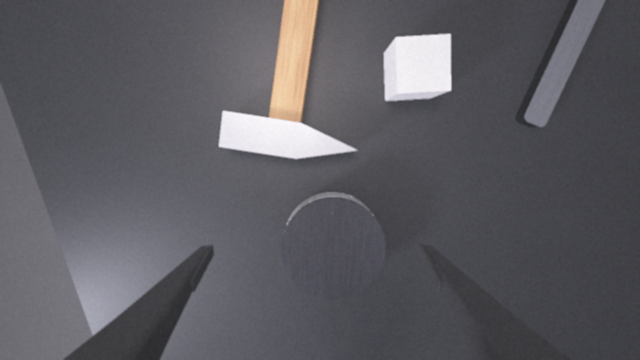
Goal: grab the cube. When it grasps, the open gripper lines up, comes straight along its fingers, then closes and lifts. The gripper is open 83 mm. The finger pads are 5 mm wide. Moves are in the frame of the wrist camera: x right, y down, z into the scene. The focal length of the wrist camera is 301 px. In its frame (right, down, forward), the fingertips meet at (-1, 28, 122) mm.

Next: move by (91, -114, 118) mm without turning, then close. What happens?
It's held firmly, and lifts cleanly.
